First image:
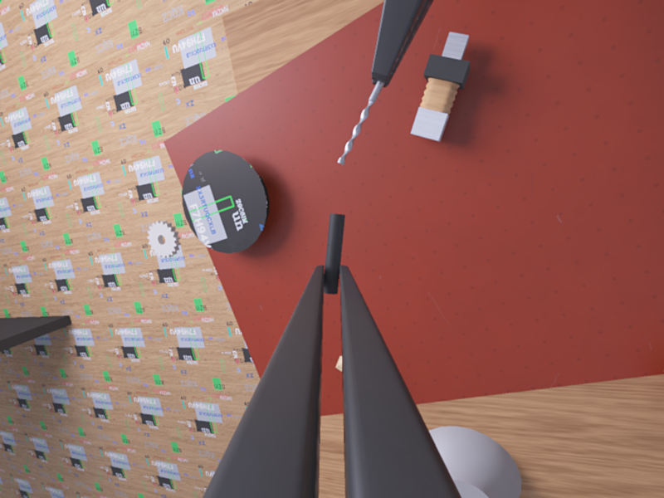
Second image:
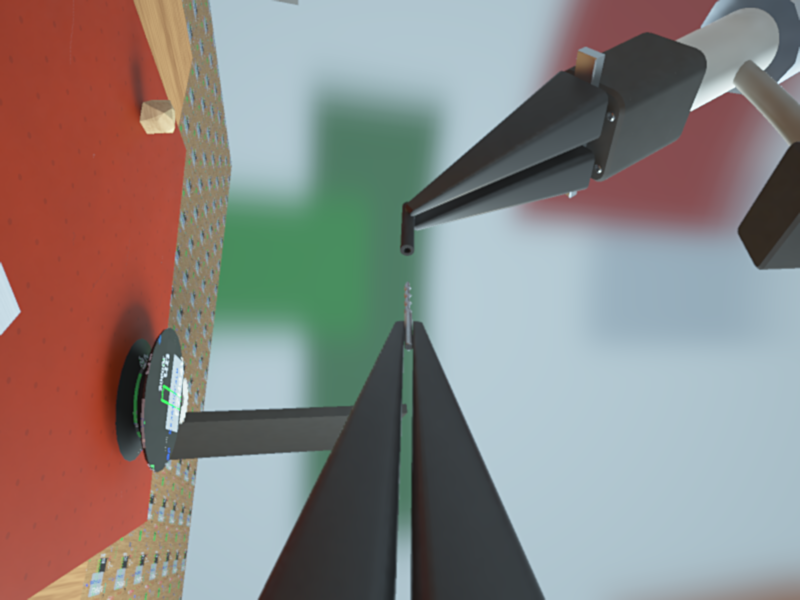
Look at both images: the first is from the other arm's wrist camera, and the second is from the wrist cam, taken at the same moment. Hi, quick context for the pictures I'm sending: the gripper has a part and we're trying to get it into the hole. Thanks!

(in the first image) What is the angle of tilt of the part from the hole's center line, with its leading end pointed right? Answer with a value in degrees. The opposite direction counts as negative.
-21.6

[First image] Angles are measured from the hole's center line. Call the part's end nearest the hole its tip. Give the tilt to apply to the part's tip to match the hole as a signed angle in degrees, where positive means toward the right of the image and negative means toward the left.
+21.6°

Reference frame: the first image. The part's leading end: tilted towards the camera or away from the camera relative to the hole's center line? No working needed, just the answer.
away

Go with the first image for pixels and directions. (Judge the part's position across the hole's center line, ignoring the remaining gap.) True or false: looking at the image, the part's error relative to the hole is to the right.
False
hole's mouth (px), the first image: [337, 214]
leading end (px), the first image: [340, 163]
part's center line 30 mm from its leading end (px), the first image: [371, 102]
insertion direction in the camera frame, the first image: [-0.09, 0.99, 0.07]
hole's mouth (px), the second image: [407, 250]
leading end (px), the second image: [407, 284]
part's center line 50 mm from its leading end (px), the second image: [408, 339]
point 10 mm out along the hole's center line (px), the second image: [406, 264]
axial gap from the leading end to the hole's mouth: 23 mm
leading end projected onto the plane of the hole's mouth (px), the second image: [408, 251]
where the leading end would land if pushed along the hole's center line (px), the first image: [336, 213]
